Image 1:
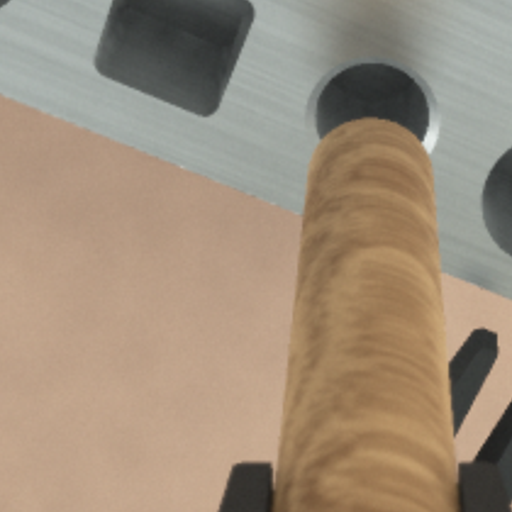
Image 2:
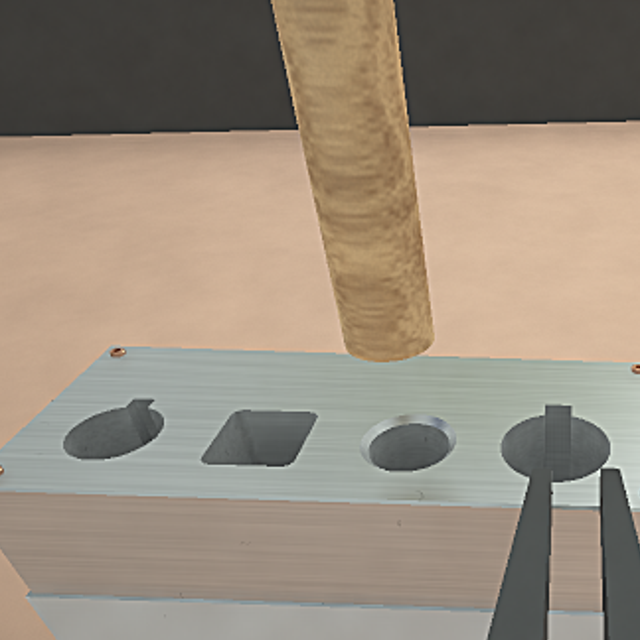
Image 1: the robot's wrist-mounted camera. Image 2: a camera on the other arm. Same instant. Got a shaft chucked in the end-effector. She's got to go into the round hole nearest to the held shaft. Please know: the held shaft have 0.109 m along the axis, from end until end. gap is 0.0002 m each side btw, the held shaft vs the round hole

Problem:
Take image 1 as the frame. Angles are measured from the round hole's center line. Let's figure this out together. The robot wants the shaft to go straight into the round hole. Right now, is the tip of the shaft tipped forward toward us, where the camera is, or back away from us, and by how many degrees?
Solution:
Back away from us, 2 degrees.
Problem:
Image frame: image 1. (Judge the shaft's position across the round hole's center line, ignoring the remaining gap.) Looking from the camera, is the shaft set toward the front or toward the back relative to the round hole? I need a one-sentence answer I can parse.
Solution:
It is set toward the front.
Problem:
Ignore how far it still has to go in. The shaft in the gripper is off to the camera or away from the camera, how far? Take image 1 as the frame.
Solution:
To the camera, 2.5 mm.
